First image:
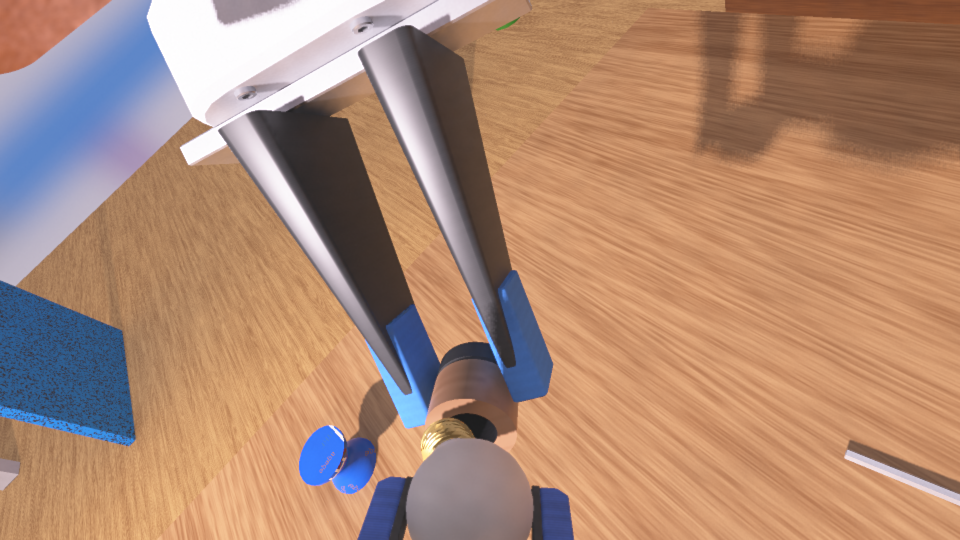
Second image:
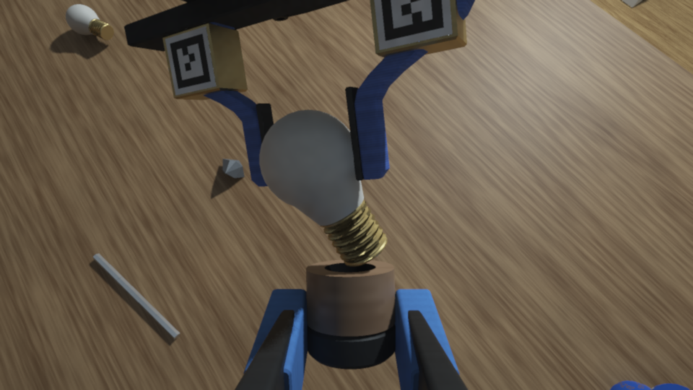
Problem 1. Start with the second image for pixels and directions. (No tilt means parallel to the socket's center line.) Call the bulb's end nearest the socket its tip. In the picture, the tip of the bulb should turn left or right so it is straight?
left
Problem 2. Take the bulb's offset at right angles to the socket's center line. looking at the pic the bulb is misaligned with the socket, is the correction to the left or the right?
to the left
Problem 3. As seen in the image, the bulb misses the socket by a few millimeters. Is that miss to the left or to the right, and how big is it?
To the right, 4.5 mm
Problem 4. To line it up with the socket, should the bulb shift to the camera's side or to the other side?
the other side
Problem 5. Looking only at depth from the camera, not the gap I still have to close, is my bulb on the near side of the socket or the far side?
It's on the near side.
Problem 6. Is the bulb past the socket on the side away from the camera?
No
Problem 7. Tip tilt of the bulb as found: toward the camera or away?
As found, the tip is tilted 19° away from the camera.
